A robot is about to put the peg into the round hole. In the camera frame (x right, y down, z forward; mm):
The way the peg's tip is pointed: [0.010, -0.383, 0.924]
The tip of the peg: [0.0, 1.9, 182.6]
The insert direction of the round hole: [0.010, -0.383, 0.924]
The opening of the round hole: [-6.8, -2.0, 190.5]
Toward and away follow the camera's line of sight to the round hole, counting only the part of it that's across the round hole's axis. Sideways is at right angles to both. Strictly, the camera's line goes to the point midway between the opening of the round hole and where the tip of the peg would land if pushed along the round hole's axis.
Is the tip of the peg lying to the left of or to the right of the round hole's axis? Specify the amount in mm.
right, 7.0 mm
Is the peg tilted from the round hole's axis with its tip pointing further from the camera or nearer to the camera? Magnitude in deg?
0°
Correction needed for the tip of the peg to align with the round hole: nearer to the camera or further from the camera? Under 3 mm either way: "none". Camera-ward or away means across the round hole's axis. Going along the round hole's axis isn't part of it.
none
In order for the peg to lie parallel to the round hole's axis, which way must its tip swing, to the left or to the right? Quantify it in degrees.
0°
